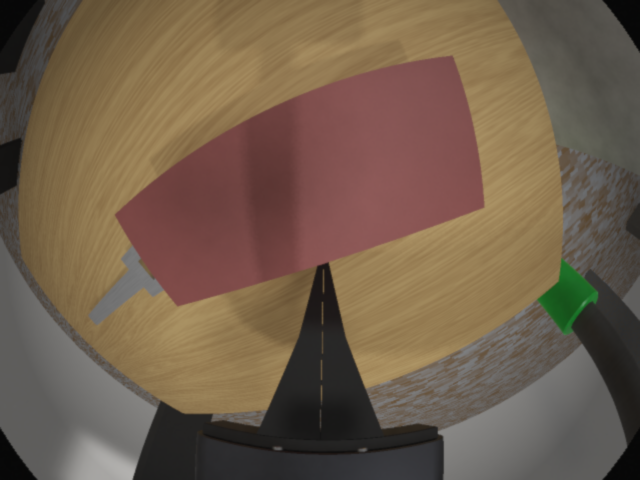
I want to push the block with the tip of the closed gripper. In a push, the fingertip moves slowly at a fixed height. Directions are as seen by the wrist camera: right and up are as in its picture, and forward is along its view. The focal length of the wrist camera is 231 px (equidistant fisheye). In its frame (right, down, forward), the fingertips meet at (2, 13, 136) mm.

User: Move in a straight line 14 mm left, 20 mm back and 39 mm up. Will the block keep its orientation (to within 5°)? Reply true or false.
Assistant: true
